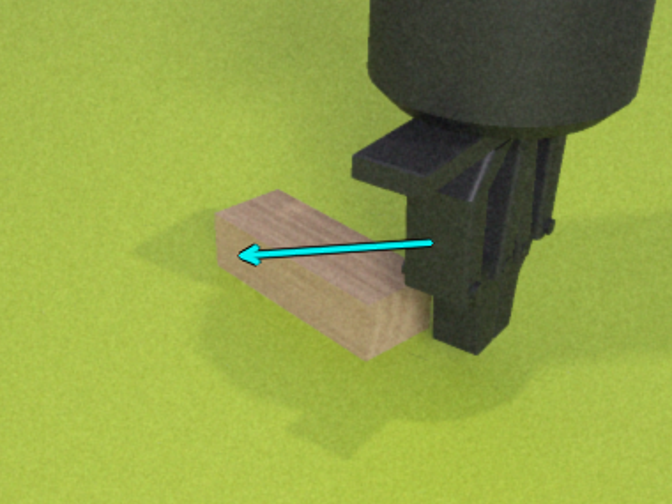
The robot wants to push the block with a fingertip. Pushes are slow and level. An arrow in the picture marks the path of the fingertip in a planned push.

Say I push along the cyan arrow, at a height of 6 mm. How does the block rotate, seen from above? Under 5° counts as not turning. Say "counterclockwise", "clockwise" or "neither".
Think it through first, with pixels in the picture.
The push goes from (429, 242) to (242, 255).
In the picture, it goes mostly left.
The center of mass is at (318, 269). Projected to the push's height, it's at (318, 276).
The push's line passes above the center of mass.
Pushing left, above the center of mass, turns it counterclockwise.
Answer: counterclockwise
